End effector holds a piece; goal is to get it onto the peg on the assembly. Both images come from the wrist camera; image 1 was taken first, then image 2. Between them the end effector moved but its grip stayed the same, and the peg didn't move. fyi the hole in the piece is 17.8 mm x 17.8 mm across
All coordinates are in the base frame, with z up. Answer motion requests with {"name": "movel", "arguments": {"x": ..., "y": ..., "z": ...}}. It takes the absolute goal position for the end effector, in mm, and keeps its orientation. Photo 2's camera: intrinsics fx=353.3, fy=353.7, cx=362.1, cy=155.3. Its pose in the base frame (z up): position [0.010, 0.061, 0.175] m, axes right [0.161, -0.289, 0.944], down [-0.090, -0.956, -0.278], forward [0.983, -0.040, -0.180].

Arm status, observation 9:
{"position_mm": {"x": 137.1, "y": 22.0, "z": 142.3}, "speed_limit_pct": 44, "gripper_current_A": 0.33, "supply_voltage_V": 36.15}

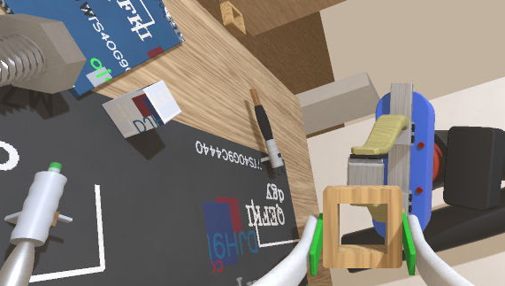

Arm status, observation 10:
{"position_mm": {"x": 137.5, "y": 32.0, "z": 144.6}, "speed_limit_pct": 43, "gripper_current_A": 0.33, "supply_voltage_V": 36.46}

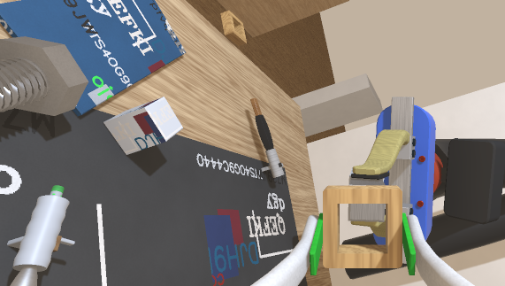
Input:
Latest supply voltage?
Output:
36.46 V
